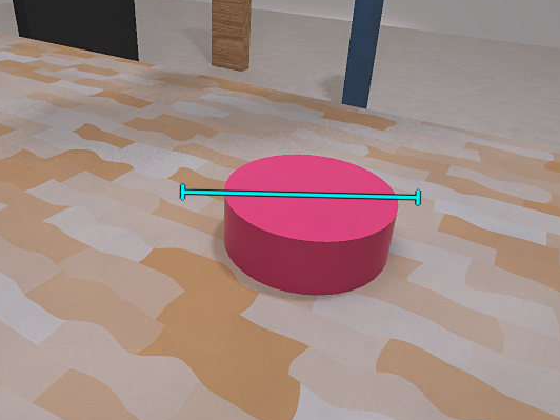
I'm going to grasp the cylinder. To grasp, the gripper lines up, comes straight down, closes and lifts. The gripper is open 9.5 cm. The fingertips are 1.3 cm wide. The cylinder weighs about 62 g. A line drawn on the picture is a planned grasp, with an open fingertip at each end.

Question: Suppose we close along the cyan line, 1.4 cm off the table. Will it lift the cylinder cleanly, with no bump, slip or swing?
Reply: Yes.
